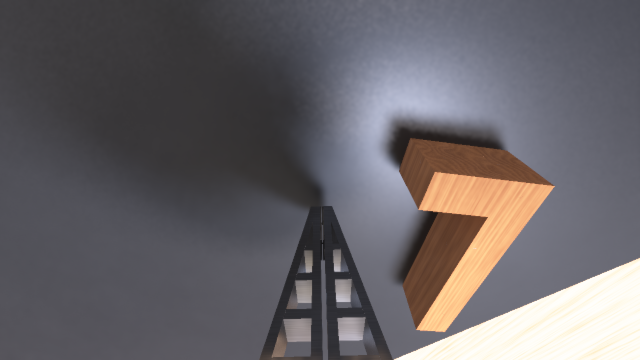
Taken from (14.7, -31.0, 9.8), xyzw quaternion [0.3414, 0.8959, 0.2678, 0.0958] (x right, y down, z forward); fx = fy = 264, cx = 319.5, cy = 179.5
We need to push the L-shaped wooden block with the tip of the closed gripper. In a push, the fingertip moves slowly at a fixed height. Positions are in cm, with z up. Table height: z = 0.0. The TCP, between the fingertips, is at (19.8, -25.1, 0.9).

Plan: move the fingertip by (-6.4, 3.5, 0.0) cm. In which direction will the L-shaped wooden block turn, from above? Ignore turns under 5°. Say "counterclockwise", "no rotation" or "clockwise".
clockwise
